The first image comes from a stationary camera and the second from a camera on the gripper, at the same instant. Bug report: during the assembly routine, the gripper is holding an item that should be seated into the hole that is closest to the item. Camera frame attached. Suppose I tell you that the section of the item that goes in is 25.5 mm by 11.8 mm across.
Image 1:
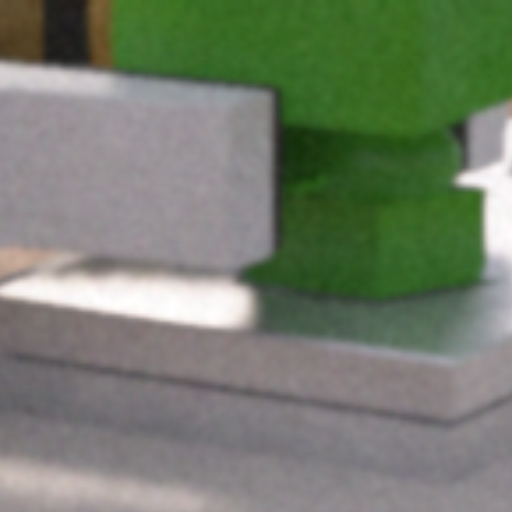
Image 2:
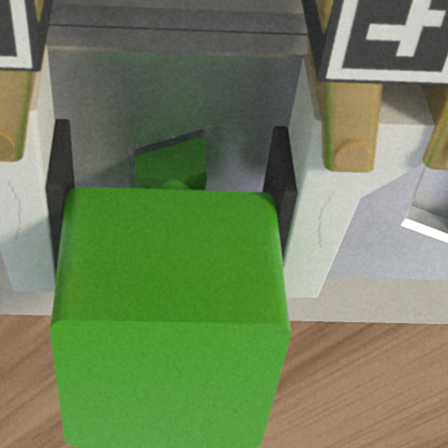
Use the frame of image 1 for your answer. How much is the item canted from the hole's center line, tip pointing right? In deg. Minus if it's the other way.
0
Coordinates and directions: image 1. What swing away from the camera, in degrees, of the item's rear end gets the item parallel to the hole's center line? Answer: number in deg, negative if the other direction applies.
0
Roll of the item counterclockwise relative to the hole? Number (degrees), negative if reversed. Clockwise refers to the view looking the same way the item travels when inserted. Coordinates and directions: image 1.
0
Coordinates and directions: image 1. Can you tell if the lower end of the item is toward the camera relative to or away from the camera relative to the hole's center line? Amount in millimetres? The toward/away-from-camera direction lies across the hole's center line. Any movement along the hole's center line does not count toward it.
0.0 mm
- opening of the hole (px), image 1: x=342, y=280
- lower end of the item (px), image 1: x=342, y=278
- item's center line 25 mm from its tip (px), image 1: x=345, y=20
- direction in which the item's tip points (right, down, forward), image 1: [0.05, 0.89, 0.45]
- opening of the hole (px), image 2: x=167, y=186
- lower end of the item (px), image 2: x=167, y=187
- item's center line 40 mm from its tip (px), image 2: x=167, y=375
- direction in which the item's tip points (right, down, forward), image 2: [-0.01, -0.77, 0.64]
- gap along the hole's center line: 0.1 mm
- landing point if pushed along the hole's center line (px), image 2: x=167, y=186
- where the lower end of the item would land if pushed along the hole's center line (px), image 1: x=342, y=280
